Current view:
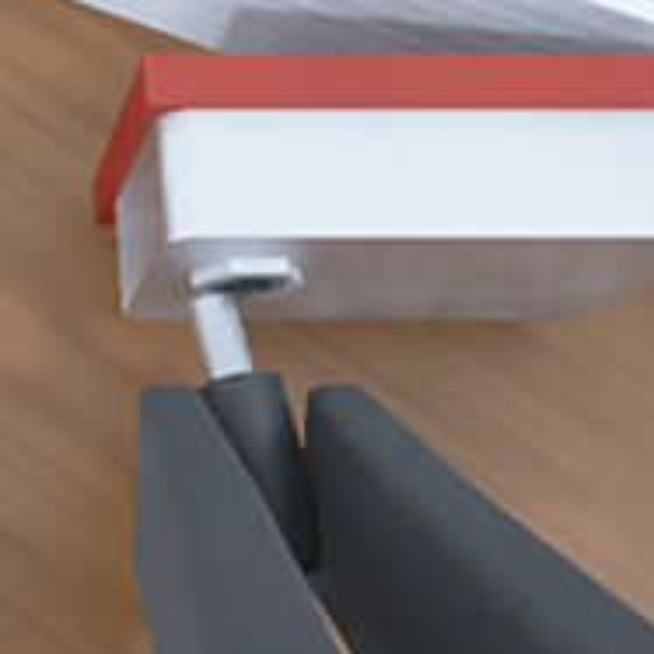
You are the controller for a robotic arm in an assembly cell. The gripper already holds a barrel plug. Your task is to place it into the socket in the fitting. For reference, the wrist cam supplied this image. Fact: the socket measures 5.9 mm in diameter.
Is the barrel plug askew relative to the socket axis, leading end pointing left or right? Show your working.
Leading end at (207, 294)
20 mm back along its center line: (254, 462)
If it were straight, that would be at (222, 464)
The difference has a component of 31.4 px right
At about 9.01 px/mm, that's 31.4 / 9.01 = 3.5 mm
Its tail end leans asin(3.5 / 20) = 10° that way, so its leading end points left
Answer: Left

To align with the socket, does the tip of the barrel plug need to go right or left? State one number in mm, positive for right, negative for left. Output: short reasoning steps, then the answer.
Leading end at (207, 294), socket at (247, 286)
Gap along the axis ≈ 0.5 mm
Pushed straight in, it lands at (206, 290)
Its miss has a component of 41.1 px left
Scale that way ≈ 8.65 px/mm
Offset = 41.1 / 8.65 = 4.8 mm
Answer: +4.8

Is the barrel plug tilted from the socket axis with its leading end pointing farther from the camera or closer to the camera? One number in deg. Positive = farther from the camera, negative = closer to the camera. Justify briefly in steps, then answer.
If it were straight, the barrel plug would be seen about 74° from end-on
It's seen about 78° from end-on
Its tail end leans 78 - 74 = 4° farther from the camera, so its leading end points closer to the camera
Answer: -4
